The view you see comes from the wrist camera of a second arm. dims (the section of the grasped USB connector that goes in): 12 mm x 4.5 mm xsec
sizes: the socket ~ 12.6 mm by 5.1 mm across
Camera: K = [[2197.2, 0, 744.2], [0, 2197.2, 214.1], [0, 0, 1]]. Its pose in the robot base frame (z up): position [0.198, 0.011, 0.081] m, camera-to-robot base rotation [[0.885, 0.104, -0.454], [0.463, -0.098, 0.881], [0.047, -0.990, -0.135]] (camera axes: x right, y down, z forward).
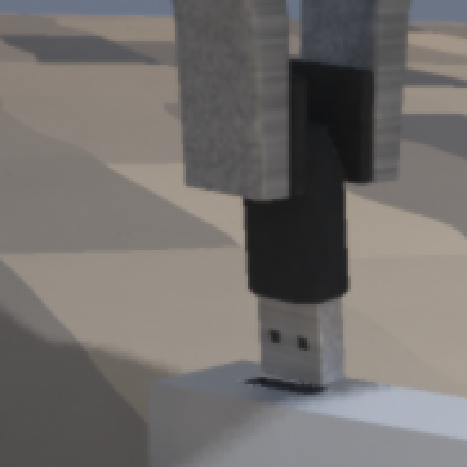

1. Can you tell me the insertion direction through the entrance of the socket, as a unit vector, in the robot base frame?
[0.00, 0.00, -1.00]

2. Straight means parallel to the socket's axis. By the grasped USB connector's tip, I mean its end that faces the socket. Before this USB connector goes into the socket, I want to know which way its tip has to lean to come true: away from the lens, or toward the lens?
Toward the lens

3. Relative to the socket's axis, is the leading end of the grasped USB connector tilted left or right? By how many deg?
right, 4 deg

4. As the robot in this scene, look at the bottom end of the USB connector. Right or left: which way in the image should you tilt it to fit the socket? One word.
left

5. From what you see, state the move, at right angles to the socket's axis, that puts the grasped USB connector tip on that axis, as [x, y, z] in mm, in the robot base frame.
[-3.2, 0.1, 0.0]

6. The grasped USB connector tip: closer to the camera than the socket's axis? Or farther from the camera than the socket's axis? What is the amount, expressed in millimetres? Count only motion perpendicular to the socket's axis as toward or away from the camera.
closer, 2 mm

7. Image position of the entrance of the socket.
x=284, y=385

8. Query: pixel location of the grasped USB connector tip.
x=303, y=375

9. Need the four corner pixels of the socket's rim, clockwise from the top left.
x=236, y=382, x=261, y=376, x=333, y=389, x=309, y=395

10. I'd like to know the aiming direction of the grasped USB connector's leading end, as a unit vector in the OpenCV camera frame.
[0.00, 0.97, 0.25]

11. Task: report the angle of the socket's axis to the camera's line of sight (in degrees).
77 deg

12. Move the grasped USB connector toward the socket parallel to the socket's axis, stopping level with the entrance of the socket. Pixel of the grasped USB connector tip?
x=302, y=389

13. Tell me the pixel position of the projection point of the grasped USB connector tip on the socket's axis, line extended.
x=285, y=372
